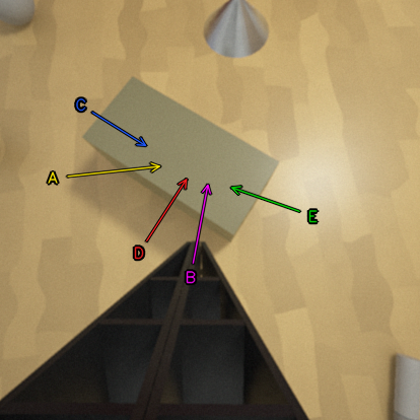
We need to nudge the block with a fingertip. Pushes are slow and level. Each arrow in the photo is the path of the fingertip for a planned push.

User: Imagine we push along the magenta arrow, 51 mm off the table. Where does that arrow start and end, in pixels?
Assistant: From (193, 263) to (207, 185)

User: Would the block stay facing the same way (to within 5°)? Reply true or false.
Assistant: false
